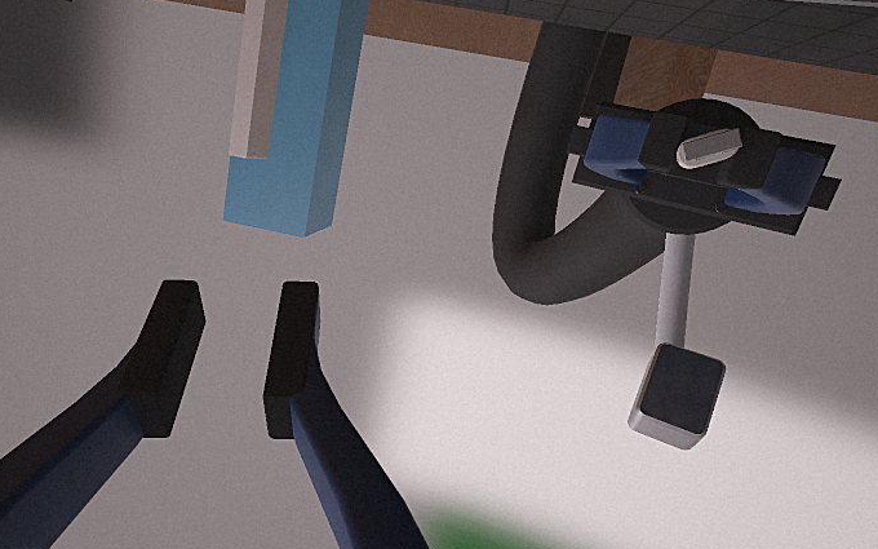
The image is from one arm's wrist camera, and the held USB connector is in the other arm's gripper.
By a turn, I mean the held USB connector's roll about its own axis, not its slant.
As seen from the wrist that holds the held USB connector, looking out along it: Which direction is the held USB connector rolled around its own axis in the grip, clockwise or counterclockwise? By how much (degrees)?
30.0 deg clockwise

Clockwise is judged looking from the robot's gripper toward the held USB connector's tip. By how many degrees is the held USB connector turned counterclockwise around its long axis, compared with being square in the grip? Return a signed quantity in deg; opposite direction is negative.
-30.0

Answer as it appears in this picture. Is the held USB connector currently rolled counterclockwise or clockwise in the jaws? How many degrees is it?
30.0 deg counterclockwise

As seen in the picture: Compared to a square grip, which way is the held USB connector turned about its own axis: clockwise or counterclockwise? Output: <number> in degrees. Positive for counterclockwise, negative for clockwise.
30.0
